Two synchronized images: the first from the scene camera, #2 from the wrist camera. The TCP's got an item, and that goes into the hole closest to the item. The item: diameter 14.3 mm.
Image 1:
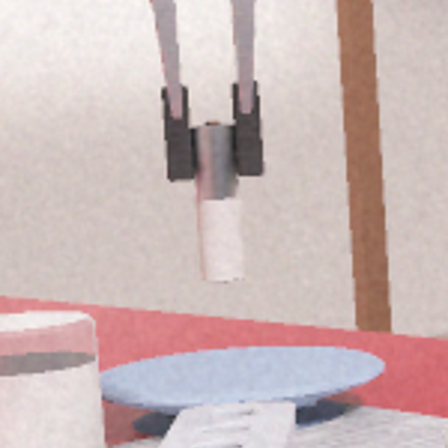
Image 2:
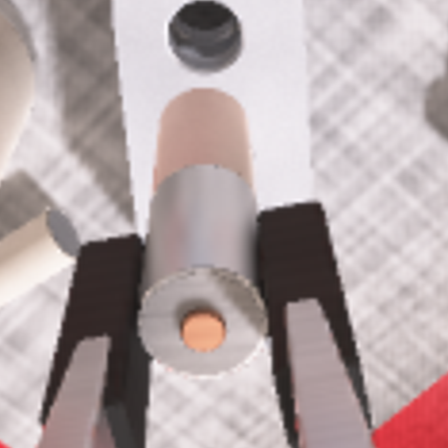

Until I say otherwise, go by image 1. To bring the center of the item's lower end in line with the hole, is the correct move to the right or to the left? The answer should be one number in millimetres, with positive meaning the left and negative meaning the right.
0.0
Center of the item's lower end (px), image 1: [223, 279]
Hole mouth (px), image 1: [232, 412]
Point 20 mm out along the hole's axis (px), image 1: [228, 352]
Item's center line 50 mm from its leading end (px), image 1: [212, 125]
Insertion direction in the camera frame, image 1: [0.06, 0.99, 0.14]
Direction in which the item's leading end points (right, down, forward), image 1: [0.06, 0.99, 0.14]
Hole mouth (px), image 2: [204, 36]
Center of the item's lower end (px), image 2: [204, 128]
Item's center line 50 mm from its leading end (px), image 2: [203, 325]
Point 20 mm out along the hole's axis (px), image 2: [204, 72]
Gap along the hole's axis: 43.9 mm
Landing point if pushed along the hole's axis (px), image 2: [204, 36]
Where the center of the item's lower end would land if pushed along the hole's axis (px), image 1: [232, 412]

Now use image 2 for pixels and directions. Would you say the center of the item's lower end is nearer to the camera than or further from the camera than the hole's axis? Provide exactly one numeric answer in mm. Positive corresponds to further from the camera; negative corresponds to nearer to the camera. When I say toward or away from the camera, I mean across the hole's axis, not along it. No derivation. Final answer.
0.1
